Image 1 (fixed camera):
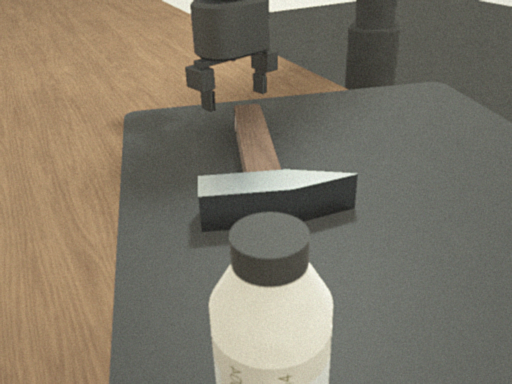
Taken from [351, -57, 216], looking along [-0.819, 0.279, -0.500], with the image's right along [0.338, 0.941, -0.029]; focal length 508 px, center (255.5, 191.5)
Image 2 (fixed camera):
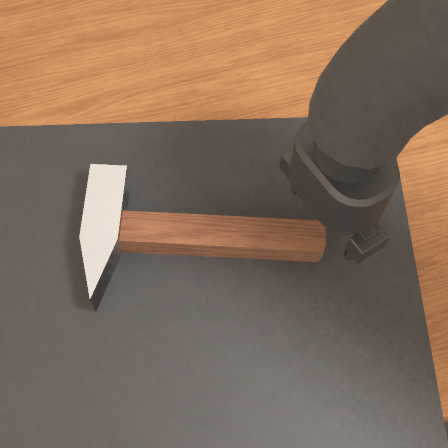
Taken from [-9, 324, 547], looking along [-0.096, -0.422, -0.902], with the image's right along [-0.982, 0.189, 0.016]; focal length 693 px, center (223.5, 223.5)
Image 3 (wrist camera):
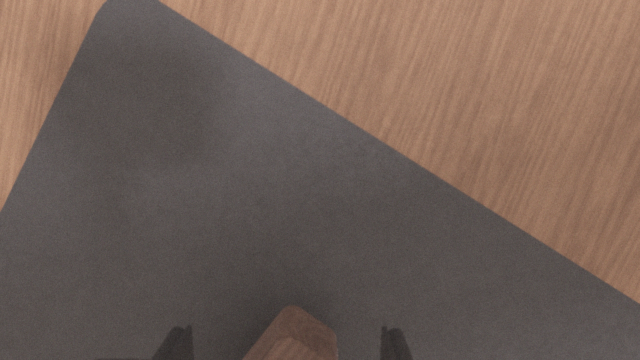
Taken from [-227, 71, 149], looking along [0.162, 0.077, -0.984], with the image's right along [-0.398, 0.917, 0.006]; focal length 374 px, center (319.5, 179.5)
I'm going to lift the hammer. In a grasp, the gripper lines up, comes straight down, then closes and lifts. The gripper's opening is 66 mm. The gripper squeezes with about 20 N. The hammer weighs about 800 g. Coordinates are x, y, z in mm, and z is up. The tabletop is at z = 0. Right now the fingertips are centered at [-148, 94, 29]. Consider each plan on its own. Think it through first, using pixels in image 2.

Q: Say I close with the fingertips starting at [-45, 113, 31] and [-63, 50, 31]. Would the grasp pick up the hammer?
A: Open fingertips: [208, 261] and [215, 189]
Their height above the table: 31 mm
Way in: clear.
Between the pads: nothing. They close 7 mm short of it.
Answer: No

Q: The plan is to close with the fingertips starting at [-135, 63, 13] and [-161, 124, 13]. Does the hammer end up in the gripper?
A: Open fingertips: [299, 199] and [346, 258]
Their height above the table: 13 mm
Way in: clear.
The fingers overlap it by 10 mm from their tips.
They meet a corner or a slope.
That's too steep for friction to hold.
Answer: No
